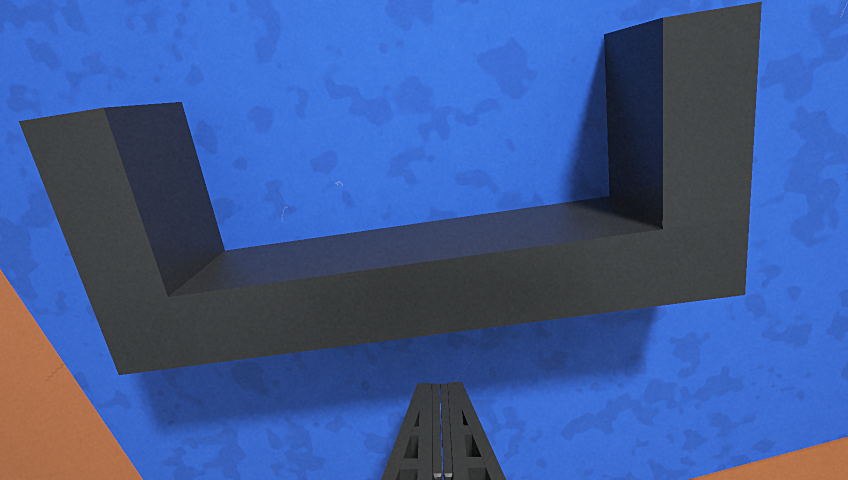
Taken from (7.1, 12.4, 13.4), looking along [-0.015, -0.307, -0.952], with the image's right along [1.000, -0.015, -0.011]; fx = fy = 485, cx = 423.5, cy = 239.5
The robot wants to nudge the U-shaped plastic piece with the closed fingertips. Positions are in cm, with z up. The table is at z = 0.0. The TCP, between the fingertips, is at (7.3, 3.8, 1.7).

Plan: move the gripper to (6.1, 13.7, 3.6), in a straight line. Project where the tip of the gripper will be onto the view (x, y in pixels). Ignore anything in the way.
(375, 11)

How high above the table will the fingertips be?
3.6 cm

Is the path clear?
No.
